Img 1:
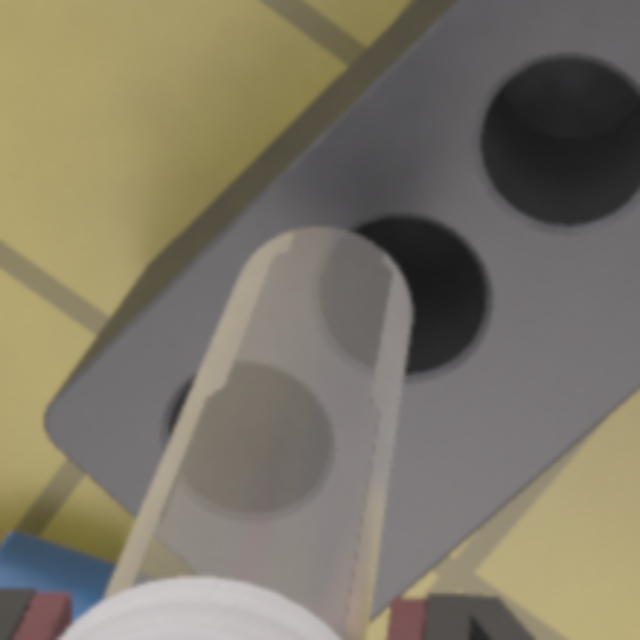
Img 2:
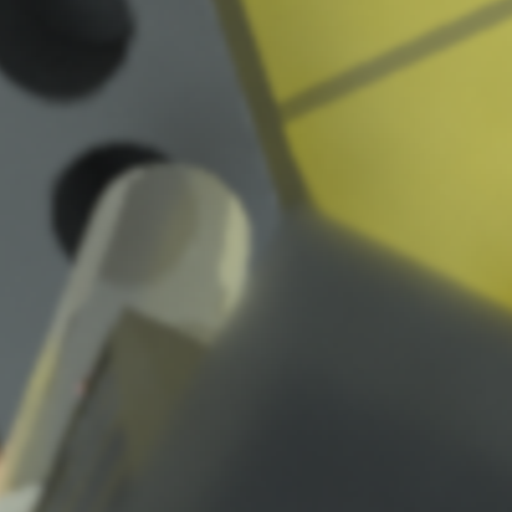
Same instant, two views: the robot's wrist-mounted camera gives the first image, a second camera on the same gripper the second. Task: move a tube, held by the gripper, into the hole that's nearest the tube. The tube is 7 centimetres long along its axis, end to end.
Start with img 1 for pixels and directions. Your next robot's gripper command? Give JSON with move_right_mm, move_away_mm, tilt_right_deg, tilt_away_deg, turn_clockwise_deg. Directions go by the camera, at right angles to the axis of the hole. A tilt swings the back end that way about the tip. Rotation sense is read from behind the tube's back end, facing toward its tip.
{"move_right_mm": 6.3, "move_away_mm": 2.3, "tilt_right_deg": -3, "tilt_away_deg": 1, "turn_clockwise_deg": 0}
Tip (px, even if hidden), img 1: [322, 308]
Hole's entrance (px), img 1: [401, 298]
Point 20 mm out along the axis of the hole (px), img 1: [376, 381]
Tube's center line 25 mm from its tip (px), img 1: [290, 426]
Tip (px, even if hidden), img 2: [171, 234]
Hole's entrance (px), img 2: [123, 216]
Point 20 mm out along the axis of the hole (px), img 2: [102, 279]
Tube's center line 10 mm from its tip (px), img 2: [161, 273]
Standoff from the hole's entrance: 15 mm
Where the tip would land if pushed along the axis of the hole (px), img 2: [181, 192]
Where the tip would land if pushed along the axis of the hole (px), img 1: [345, 253]

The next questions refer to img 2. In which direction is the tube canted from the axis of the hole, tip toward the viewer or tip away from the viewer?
Toward

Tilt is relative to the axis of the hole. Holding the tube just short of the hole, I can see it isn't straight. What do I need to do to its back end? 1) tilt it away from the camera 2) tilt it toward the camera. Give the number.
2
